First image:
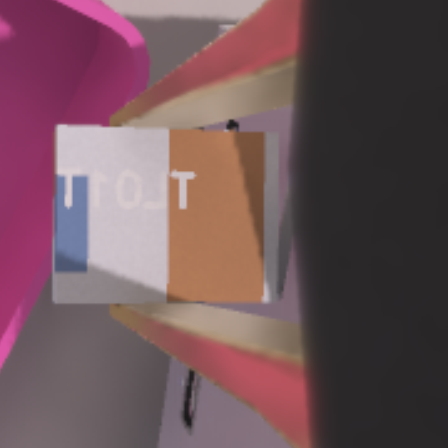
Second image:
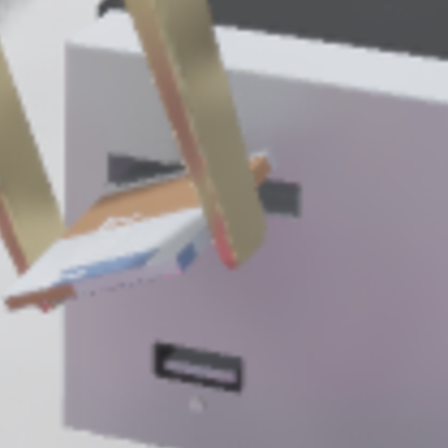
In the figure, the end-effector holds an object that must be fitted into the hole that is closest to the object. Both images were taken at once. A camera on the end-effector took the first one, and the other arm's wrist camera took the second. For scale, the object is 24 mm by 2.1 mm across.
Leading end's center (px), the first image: (276, 217)
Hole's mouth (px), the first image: (289, 211)
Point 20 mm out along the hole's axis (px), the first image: (160, 211)
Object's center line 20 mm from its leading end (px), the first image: (140, 215)
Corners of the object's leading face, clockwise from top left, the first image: (274, 134), (279, 132), (277, 301), (272, 300)
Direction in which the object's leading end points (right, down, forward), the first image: [0.97, 0.01, 0.25]
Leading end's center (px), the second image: (192, 176)
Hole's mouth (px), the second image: (202, 185)
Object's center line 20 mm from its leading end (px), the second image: (130, 242)
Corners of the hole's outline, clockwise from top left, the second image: (108, 153), (299, 186), (298, 218), (108, 185)
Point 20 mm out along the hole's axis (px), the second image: (140, 241)
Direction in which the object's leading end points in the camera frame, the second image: [0.32, -0.35, 0.88]
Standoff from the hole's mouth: 3 mm
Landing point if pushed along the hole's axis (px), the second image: (202, 167)
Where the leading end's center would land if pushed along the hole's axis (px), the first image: (297, 217)
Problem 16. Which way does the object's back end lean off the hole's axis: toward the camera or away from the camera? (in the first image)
Away
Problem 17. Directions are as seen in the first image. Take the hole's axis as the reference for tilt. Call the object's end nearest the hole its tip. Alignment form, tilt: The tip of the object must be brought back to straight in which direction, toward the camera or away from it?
The tip must be brought back 4° away from the camera.
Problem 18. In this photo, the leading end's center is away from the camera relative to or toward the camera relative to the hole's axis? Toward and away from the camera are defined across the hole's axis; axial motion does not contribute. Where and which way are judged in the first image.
Toward
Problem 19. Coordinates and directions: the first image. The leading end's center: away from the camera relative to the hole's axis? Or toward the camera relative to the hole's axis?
Toward
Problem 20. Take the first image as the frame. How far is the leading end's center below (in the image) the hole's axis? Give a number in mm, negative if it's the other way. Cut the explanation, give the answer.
+1
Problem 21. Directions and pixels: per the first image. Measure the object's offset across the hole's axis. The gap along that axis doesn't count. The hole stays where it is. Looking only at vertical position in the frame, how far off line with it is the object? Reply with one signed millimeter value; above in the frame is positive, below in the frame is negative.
-1 mm
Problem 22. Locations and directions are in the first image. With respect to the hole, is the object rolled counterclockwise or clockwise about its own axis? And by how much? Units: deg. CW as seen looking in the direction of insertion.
Counterclockwise, 23°
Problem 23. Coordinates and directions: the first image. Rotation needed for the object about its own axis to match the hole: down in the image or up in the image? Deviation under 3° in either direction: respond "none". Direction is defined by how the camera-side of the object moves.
Down
